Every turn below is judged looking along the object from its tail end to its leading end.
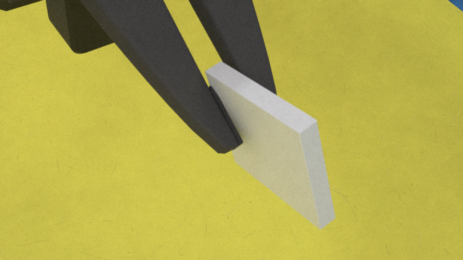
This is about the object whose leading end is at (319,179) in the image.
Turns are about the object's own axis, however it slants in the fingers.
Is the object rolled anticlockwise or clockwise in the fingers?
clockwise

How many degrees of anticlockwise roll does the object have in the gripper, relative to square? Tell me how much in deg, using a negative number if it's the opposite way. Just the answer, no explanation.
-11

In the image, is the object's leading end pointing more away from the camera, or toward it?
toward
